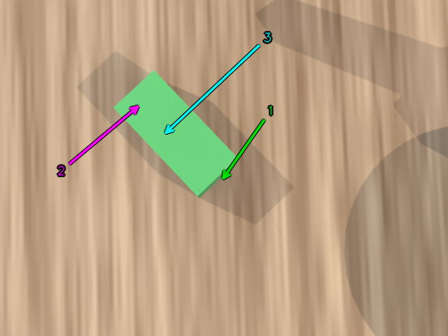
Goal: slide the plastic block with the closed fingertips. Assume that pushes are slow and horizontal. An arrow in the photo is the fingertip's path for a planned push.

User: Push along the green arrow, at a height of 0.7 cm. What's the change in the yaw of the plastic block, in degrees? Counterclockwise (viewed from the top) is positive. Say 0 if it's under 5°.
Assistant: -29
